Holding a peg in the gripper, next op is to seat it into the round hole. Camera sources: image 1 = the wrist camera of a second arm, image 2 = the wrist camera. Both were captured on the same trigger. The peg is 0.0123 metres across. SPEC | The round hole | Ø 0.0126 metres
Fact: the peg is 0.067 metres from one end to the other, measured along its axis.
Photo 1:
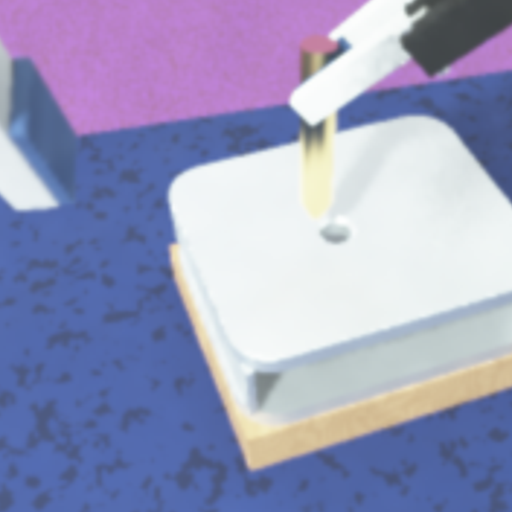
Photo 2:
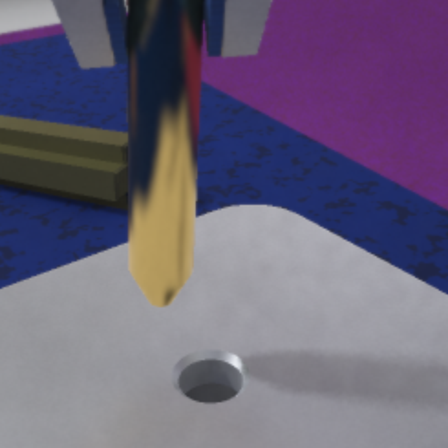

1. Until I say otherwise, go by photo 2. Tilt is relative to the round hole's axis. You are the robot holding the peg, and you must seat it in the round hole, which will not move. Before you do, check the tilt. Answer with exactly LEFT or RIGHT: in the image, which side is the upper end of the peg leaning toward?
RIGHT
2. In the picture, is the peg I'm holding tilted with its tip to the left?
Yes
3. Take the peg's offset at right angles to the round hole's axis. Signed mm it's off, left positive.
9 mm
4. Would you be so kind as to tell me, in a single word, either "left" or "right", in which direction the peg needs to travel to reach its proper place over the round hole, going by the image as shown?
right
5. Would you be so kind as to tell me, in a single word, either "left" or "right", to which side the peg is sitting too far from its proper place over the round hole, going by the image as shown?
left
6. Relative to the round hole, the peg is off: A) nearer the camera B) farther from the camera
B
